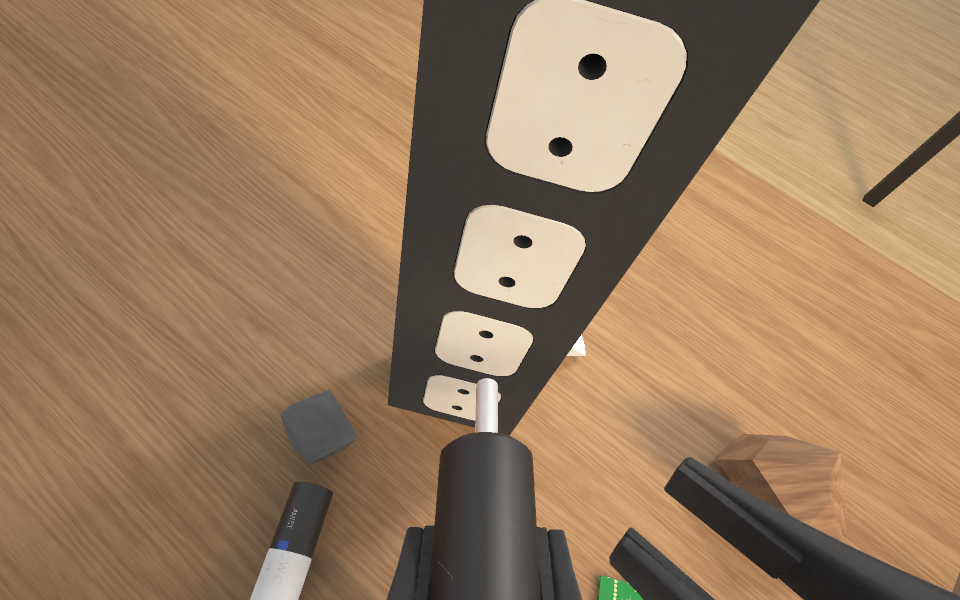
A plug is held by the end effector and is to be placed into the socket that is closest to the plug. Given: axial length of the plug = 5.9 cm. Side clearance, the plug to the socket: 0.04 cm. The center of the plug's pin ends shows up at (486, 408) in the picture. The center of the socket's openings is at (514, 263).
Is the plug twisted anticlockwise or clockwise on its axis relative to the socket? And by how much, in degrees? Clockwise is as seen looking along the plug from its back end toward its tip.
anticlockwise, 11.8 deg
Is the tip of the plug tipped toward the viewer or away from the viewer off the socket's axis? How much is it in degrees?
away, 11.3 deg
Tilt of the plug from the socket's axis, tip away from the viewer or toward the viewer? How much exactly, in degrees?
away, 11.3 deg
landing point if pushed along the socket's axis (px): (519, 247)
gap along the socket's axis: 46.9 mm
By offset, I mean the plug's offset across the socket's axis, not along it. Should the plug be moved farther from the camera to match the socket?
Yes
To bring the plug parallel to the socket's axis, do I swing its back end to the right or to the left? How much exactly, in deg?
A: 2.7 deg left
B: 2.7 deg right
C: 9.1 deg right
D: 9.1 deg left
D
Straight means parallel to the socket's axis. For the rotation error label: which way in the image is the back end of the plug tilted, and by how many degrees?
Right, 9.1°
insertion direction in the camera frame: [0.19, -0.81, 0.55]
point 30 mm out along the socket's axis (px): (495, 356)
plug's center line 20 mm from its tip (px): (485, 497)
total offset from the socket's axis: 6.9 mm
